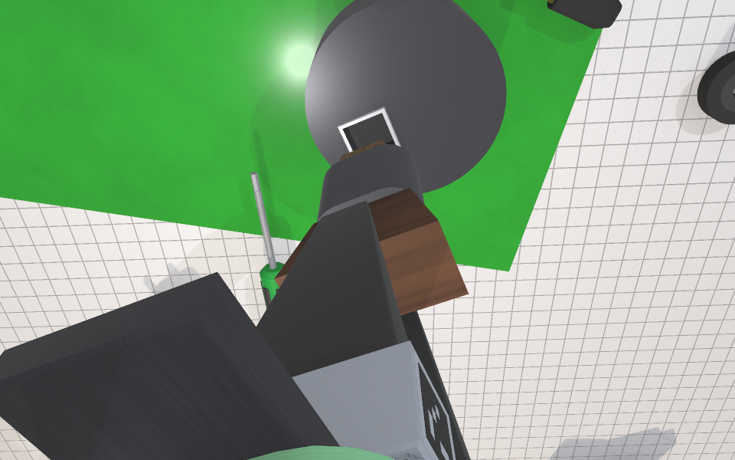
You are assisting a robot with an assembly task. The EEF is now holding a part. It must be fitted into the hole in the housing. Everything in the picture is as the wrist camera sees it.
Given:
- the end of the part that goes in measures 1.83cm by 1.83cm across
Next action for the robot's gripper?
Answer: It's lined up and straight, so push it straight in.
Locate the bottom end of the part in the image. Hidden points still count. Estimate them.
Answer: (370, 165)
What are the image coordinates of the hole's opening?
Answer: (370, 139)
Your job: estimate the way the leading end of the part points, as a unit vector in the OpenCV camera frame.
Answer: [0.00, -0.52, 0.85]
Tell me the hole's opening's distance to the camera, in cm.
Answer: 24.5 cm
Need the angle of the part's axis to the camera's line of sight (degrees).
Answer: 24.6
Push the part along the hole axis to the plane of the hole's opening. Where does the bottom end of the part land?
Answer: (370, 139)
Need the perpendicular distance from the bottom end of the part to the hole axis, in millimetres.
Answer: 0.0
